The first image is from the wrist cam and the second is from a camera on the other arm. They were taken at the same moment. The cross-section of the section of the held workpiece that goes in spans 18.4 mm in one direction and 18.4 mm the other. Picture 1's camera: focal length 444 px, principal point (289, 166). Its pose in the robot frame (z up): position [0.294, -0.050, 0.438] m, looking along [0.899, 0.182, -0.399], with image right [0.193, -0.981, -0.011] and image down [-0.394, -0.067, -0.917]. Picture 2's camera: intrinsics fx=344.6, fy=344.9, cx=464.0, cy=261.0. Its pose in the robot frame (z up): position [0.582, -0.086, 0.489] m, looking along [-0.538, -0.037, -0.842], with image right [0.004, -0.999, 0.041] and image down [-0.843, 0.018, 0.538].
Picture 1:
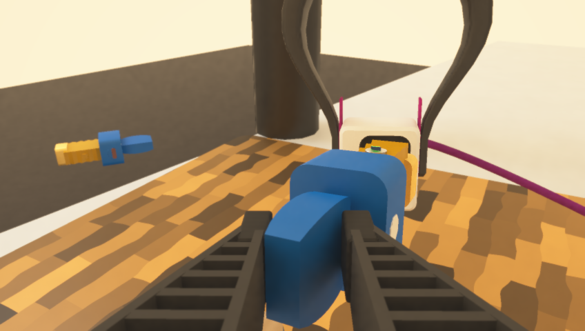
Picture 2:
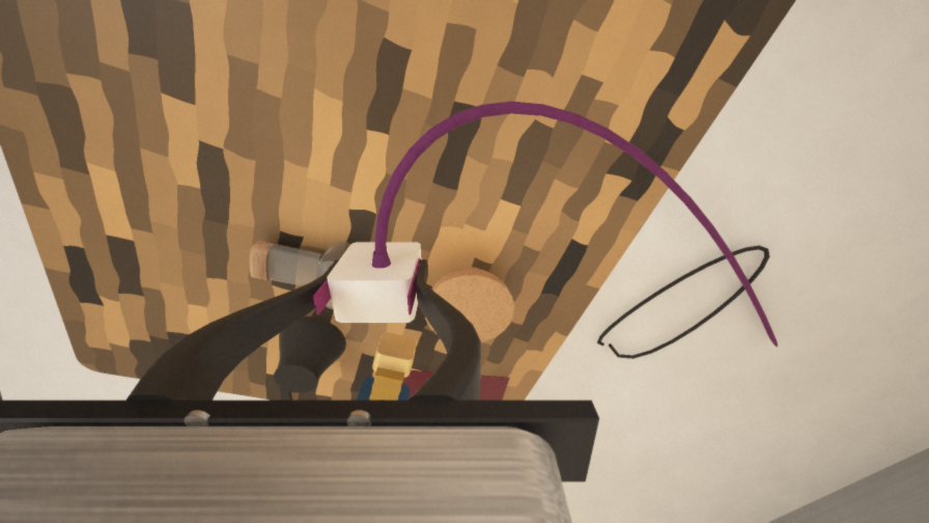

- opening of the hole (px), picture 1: (384, 159)
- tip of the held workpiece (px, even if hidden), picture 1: (393, 174)
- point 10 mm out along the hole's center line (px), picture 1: (384, 166)
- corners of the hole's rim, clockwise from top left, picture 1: (360, 136), (410, 136), (407, 183), (359, 181)
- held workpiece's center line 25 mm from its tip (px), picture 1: (374, 193)
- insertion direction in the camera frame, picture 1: [0.19, -0.30, 0.93]
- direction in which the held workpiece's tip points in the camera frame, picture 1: [0.46, -0.24, 0.86]
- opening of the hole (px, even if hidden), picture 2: (386, 306)
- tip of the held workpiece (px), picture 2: (397, 345)
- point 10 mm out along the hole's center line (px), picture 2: (388, 323)
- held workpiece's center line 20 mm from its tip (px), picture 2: (389, 375)
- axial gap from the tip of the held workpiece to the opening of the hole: 23 mm
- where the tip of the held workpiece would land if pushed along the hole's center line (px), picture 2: (393, 307)
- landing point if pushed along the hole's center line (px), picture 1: (391, 158)

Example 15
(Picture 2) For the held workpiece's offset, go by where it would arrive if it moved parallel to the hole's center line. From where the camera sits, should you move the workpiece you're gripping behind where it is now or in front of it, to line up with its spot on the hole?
Behind

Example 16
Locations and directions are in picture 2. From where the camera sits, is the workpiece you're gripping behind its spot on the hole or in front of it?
In front

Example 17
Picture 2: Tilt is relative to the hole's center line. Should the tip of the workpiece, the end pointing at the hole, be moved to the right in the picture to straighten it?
No

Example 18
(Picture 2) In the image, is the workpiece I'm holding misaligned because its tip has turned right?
Yes

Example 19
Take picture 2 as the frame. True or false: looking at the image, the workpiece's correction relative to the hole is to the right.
False

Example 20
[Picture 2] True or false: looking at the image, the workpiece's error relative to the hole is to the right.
True

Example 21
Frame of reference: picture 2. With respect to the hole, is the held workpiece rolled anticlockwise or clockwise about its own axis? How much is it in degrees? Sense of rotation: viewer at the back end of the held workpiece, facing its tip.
1 degree clockwise
